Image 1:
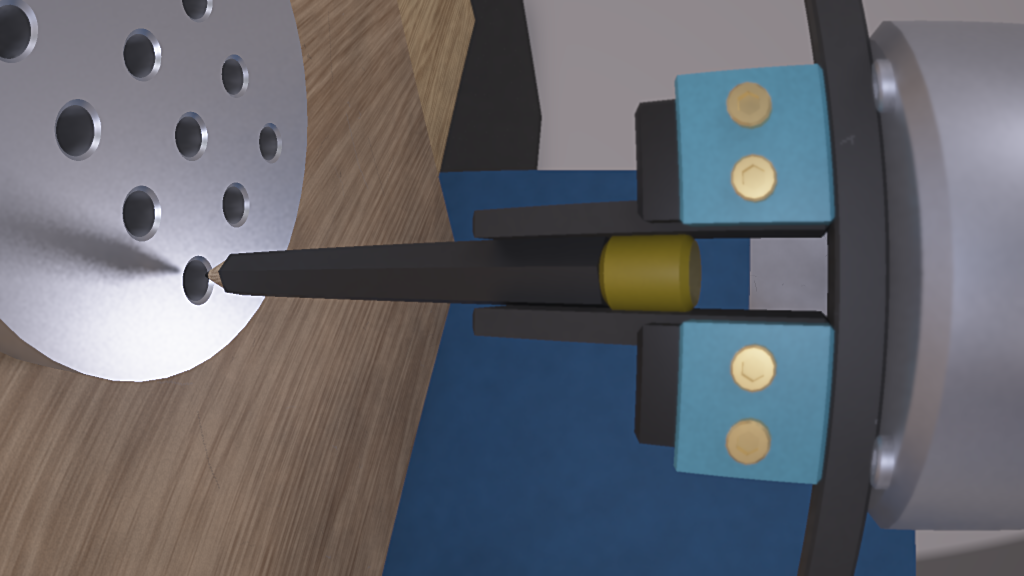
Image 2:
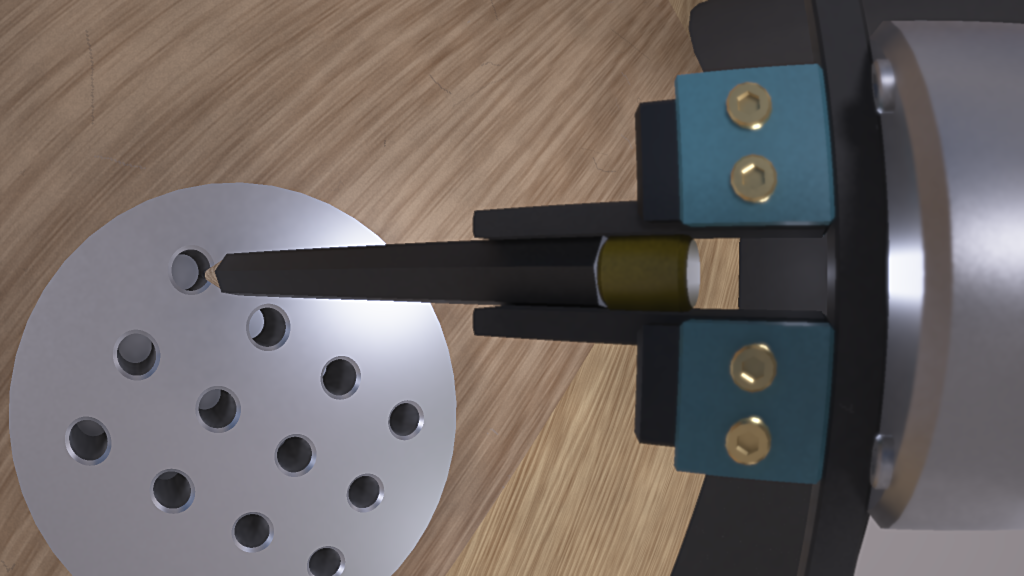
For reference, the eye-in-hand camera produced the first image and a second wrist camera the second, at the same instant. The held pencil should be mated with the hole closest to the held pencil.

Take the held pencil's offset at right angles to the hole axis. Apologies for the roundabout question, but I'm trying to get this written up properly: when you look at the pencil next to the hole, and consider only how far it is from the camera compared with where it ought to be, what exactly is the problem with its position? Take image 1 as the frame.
It's too close to the camera

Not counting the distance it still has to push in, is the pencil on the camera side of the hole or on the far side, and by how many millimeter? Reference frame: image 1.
On the camera side, 2.6 mm.

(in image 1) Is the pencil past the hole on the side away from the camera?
No

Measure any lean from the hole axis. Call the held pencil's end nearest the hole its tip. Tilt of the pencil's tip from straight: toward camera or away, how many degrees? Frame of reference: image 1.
Away, 20.1°

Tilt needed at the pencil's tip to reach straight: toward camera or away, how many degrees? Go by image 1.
Toward, 20.1°

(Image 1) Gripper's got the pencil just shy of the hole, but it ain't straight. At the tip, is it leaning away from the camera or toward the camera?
Away

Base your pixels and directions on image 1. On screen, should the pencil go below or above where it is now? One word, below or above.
below

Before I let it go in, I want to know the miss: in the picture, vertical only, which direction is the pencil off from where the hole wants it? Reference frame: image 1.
Up

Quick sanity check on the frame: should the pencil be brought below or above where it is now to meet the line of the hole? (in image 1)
Below
